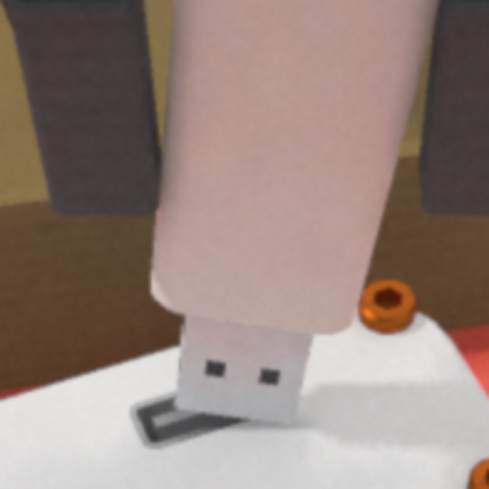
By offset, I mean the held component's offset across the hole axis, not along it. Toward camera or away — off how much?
1 mm toward the camera.
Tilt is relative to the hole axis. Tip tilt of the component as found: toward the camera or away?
As found, the tip is tilted 3° toward the camera.
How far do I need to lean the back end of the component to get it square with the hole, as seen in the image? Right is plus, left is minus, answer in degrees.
-11°
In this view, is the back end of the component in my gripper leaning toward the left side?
No
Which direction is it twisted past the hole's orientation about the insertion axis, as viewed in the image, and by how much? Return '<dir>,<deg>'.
clockwise,23
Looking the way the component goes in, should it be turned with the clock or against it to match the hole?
Against it
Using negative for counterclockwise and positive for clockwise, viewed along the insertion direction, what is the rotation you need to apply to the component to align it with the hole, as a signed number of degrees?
-23°
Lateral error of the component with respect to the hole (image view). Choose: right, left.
Right
